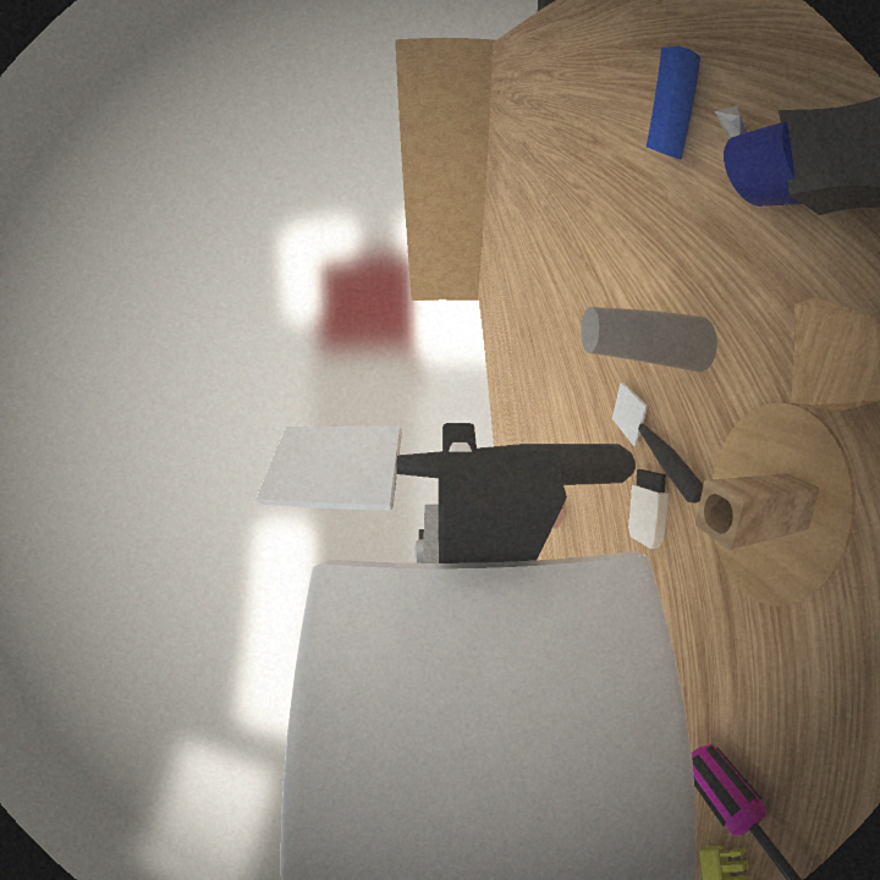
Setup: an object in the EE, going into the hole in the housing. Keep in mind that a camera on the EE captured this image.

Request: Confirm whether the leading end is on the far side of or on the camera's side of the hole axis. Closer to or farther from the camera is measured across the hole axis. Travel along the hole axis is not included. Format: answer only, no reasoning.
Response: Far side
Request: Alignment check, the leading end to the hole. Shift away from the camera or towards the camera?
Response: Towards
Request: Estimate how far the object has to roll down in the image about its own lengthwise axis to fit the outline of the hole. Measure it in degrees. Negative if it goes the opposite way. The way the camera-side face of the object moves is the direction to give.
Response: -32
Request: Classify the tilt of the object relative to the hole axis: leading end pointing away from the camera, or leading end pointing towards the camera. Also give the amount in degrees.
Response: 0 degrees
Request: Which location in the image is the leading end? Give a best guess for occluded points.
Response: [630, 463]
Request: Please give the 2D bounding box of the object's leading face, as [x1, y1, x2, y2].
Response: [624, 451, 635, 474]
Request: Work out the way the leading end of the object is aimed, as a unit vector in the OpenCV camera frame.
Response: [1.00, 0.00, -0.01]
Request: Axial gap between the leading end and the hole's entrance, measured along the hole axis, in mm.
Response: 24 mm
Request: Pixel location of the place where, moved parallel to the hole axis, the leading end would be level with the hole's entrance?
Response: [687, 461]
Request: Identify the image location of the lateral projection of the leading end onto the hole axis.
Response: [657, 521]
